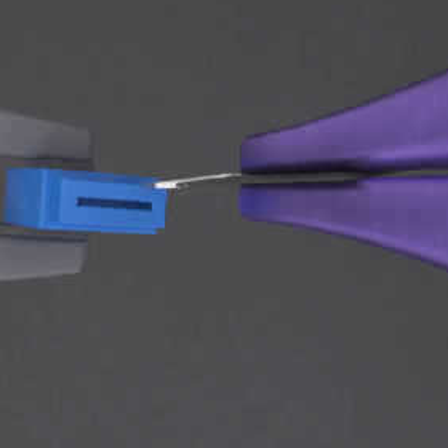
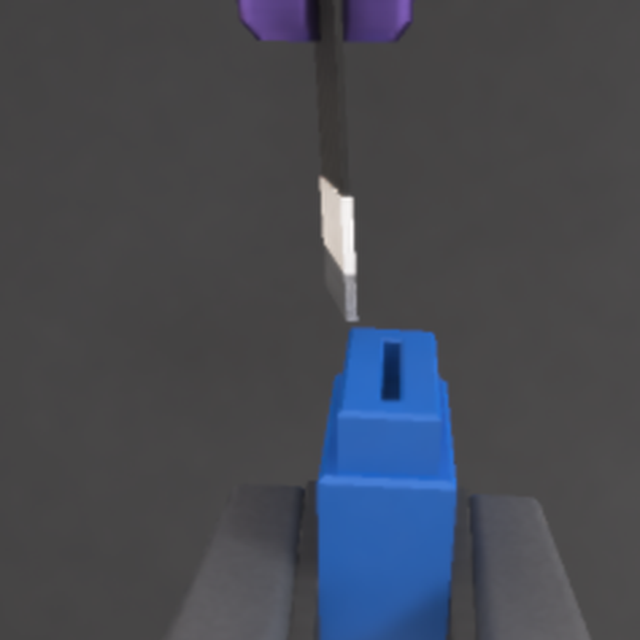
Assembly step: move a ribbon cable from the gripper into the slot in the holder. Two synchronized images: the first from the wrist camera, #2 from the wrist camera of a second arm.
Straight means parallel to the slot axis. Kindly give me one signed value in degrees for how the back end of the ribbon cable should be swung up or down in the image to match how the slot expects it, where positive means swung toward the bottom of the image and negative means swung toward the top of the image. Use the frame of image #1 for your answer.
+3°
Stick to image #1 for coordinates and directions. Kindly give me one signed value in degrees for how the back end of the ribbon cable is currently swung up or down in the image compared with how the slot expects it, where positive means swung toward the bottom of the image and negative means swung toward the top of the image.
-3°
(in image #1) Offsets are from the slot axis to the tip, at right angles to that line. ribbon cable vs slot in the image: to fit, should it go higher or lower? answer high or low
low
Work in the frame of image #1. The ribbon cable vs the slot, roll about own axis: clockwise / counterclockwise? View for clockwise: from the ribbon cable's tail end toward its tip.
counterclockwise
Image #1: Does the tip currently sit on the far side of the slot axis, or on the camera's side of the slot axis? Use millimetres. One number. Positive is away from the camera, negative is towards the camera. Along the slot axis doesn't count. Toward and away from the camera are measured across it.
12
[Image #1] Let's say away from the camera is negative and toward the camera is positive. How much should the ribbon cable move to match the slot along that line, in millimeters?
+12 mm
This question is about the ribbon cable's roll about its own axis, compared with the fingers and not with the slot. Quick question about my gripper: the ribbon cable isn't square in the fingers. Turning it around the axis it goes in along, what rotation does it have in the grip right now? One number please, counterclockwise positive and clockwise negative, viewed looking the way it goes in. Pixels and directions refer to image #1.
10°
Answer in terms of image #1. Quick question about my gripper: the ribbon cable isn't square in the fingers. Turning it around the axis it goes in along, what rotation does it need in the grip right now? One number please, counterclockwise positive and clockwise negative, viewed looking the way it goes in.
-10°
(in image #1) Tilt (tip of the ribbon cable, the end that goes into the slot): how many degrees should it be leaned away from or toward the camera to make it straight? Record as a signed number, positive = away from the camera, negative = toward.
3°
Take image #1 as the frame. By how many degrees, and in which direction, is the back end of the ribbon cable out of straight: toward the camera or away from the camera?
3°, away from the camera
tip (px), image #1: (176, 182)
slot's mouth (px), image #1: (116, 203)
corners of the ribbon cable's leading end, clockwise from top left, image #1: (143, 183), (206, 175), (207, 180), (143, 188)
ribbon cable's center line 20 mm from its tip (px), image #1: (247, 178)
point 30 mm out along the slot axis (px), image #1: (214, 212)
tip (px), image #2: (340, 302)
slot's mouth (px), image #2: (391, 367)
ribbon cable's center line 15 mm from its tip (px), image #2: (331, 121)
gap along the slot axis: 2 mm
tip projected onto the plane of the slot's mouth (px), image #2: (340, 324)
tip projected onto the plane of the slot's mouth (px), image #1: (170, 181)
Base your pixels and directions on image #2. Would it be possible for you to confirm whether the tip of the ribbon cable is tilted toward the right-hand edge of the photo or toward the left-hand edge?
It is tilted toward the right-hand edge.
